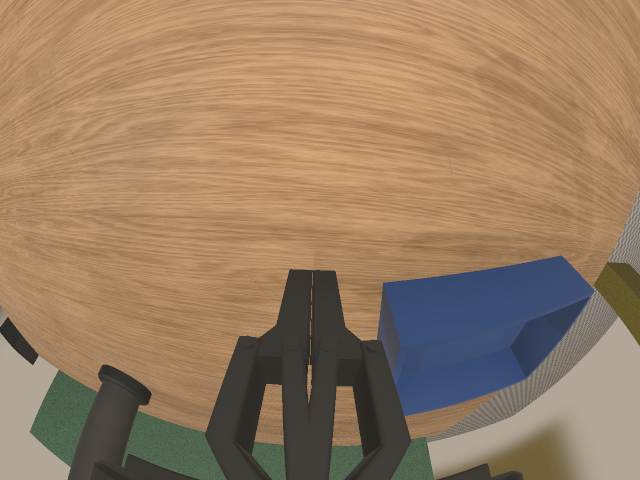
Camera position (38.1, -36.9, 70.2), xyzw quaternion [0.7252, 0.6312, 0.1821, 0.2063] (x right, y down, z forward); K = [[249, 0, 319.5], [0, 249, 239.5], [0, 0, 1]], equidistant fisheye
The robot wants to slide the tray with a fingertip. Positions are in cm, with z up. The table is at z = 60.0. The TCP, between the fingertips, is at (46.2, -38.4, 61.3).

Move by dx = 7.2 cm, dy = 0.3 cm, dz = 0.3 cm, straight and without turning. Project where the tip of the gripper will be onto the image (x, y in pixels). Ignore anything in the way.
(333, 365)

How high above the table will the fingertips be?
1.6 cm

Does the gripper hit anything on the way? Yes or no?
No
